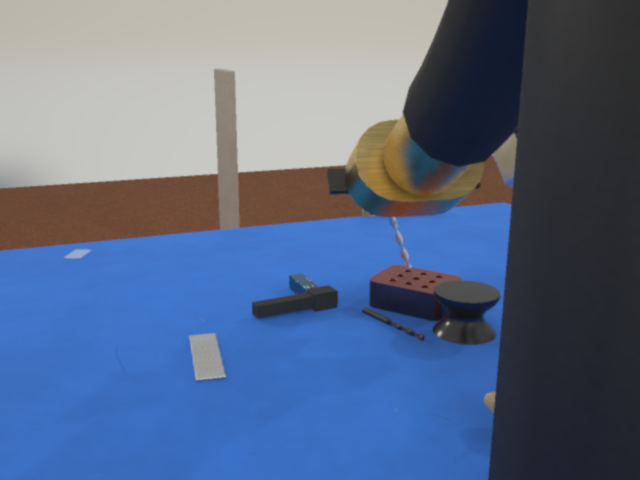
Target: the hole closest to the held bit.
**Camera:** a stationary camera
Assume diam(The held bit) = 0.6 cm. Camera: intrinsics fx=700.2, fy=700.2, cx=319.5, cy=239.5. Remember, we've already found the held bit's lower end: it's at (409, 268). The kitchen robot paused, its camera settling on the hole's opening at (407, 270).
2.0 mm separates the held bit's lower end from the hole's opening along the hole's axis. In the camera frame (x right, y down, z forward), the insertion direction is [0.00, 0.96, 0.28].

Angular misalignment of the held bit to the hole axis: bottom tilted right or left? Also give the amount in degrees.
Right, 20°
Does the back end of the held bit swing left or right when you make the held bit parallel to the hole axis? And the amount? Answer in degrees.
Right, 20°
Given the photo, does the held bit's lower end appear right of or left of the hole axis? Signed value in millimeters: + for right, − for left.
0.8
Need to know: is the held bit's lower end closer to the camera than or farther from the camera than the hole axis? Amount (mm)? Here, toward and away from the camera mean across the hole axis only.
Unclear from this view: probably between 6.0 mm closer and 6.0 mm farther. A closer look or another angle would help.
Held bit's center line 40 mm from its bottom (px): (393, 224)
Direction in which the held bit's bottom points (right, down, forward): [0.34, 0.89, 0.30]
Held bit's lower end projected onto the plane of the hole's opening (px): (408, 270)
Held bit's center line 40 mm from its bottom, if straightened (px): (410, 221)
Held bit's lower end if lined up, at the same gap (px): (408, 268)
